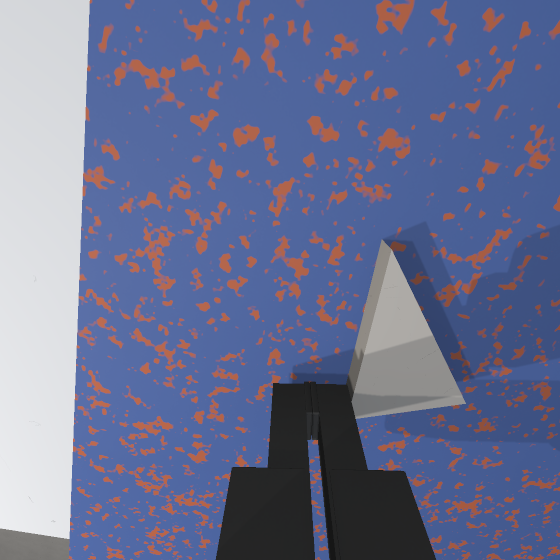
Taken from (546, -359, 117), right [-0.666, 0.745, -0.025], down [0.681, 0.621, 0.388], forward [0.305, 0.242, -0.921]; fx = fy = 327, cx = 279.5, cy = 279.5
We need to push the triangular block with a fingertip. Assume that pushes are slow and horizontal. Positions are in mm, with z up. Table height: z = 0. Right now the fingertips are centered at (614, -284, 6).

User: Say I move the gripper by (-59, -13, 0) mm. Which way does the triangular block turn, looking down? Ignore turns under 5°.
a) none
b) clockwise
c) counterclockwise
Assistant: b
